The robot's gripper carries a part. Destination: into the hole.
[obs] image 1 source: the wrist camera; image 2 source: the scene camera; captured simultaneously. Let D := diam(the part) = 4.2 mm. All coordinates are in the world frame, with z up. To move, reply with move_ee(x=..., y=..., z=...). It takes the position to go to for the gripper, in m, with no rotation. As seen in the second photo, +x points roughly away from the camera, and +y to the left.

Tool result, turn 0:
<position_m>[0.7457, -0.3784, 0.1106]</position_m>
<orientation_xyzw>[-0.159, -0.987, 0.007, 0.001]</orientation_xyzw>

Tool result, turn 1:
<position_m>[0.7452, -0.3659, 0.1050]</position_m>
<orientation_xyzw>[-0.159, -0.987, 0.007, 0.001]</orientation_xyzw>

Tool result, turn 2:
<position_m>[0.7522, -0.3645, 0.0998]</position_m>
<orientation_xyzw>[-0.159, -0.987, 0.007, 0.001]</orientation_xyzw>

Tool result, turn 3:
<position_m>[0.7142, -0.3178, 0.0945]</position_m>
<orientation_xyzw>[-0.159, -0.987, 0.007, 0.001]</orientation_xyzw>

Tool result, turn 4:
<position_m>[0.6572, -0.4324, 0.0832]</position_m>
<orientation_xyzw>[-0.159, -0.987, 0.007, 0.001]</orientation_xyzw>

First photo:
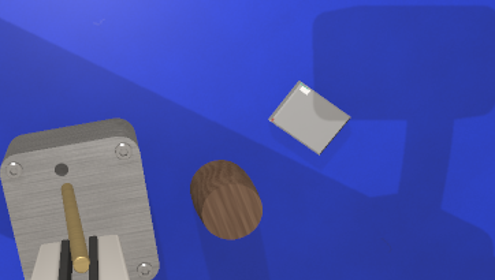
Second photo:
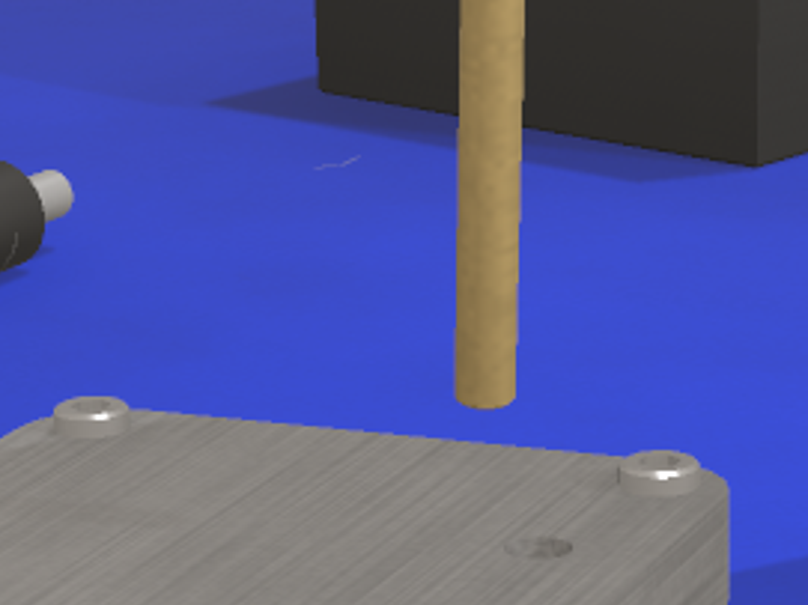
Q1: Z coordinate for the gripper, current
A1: 0.0832

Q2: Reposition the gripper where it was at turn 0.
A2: move_ee(x=0.7457, y=-0.3784, z=0.1106)

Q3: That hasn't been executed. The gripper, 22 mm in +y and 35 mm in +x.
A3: move_ee(x=0.6922, y=-0.4104, z=0.0832)
